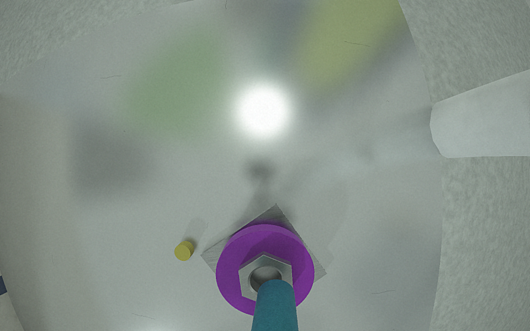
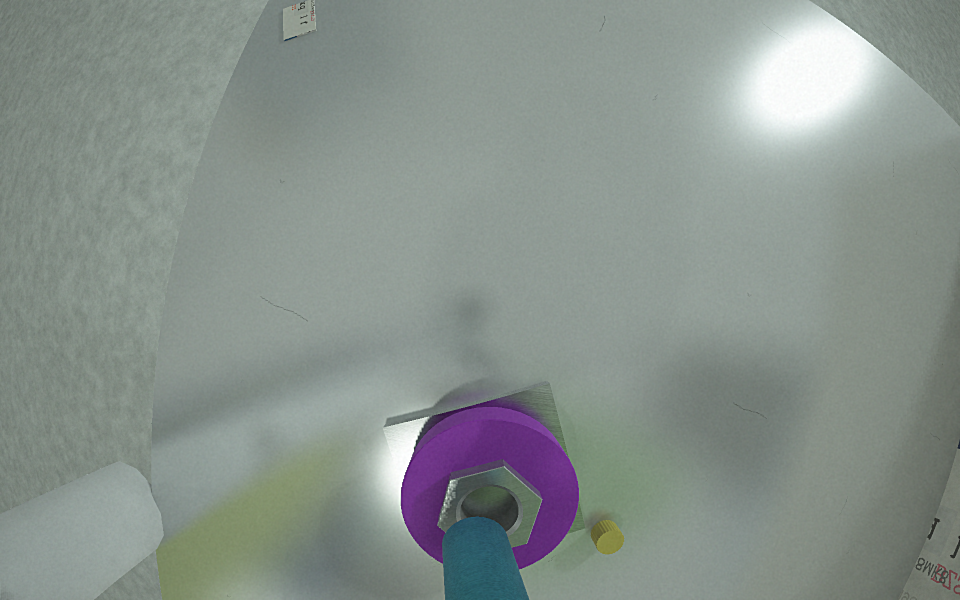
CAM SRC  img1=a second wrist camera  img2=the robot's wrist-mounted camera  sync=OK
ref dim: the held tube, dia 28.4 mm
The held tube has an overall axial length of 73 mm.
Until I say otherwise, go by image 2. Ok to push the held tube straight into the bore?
No. Swing the held tube's rear end 5° left, pivoting on its tip. Move the held tube 7.3 mm right. Then slide it straight in.
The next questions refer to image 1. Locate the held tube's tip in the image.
(275, 294)
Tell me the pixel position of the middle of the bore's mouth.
(266, 282)
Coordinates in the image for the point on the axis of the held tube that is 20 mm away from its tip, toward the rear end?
(275, 309)
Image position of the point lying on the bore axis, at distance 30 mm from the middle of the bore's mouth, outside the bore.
(267, 299)
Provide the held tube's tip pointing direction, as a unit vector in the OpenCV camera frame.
[0.06, -0.01, 1.00]
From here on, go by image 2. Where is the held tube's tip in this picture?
(475, 544)
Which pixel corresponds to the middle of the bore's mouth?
(489, 514)
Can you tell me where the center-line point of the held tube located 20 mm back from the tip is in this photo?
(480, 569)
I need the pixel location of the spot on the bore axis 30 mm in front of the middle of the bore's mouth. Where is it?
(492, 545)
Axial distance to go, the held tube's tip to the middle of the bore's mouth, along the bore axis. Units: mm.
28.3 mm
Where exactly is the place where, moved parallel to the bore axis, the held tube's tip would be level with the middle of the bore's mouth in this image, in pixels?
(474, 515)
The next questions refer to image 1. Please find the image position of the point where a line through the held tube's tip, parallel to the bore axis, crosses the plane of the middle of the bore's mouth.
(273, 279)
